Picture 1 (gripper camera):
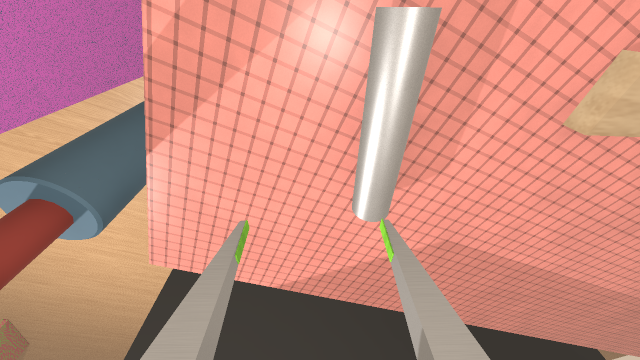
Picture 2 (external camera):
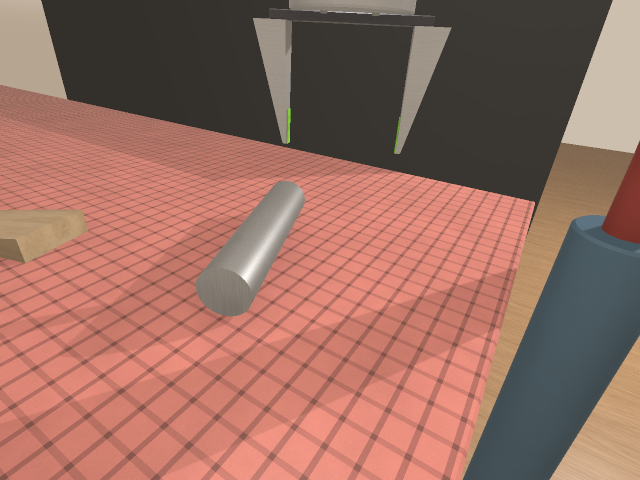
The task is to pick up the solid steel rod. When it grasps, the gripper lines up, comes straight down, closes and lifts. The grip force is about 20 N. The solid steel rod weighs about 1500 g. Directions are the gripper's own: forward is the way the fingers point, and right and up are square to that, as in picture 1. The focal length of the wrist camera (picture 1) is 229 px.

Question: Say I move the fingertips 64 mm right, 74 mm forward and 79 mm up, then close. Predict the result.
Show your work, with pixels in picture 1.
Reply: Open fingertips: (345, 64) and (465, 65)
Their height above the table: 17 mm
Way in: clear.
The fingers overlap it by 21 mm from their tips.
Width at the pads: 37 mm
Once gripped, the pads press on it head-on.
Weight: about 1500 g
Center of mass: (383, 134), 52 mm horizontally from the middle of where it's gripped
That's more twist than the pads can resist.
Answer: It swings in the fingers, since they grip too far from its center of mass.
